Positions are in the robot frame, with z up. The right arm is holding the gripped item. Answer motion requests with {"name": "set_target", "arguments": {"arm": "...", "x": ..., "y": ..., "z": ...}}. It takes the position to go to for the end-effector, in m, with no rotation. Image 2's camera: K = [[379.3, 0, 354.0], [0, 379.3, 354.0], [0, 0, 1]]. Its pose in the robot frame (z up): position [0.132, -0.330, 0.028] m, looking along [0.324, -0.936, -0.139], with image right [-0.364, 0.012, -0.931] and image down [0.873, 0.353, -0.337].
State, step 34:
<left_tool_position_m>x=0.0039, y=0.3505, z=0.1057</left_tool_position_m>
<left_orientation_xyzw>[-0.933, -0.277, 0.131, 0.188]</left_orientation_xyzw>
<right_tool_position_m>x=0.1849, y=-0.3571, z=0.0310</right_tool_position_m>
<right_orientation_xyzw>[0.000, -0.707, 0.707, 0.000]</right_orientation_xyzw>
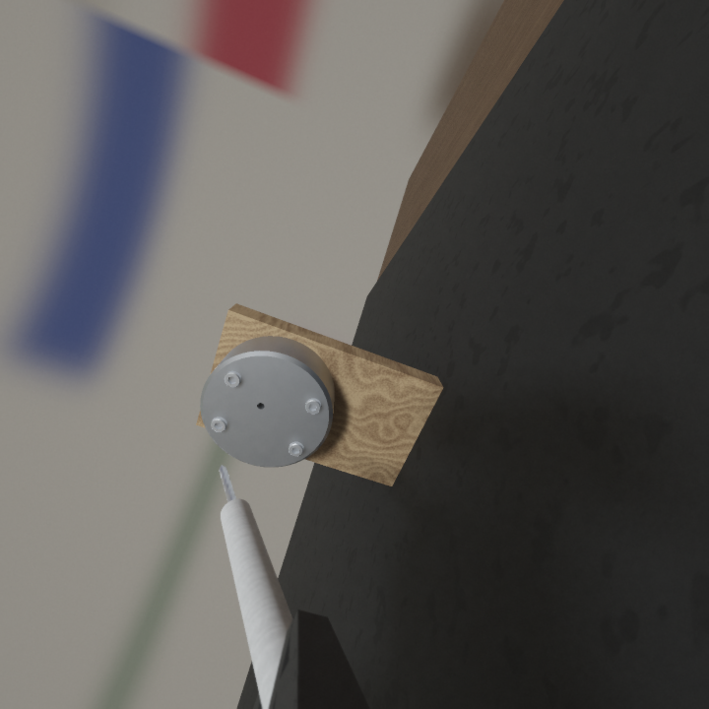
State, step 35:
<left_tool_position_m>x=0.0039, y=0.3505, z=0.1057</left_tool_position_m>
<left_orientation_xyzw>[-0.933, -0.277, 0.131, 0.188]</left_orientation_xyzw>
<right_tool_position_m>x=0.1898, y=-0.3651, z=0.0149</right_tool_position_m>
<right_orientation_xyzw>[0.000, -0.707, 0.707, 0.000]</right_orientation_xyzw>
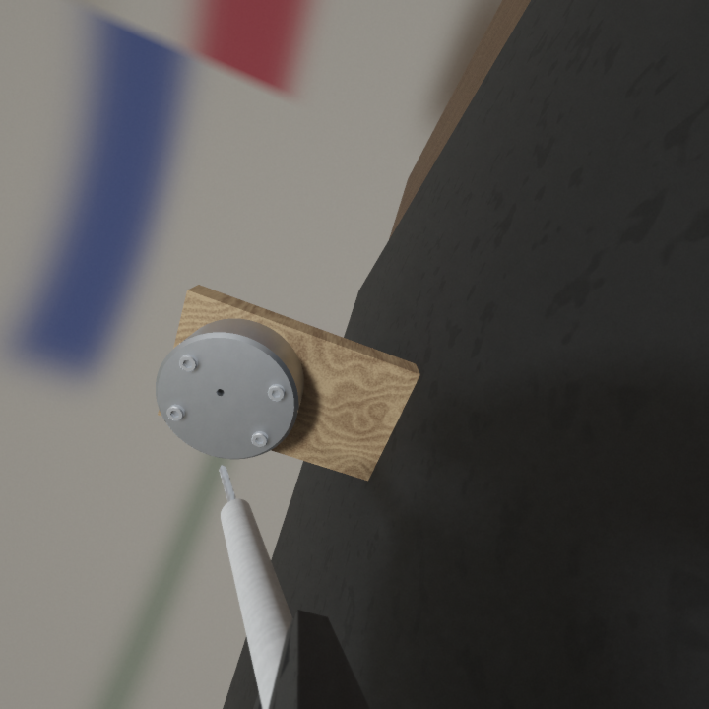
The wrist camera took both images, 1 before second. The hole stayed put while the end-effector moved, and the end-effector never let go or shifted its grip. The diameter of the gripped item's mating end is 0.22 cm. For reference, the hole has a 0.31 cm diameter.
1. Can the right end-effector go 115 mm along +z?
{"name": "set_target", "arguments": {"arm": "right", "x": 0.1898, "y": -0.3651, "z": 0.1299}}
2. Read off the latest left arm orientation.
[-0.933, -0.277, 0.131, 0.188]
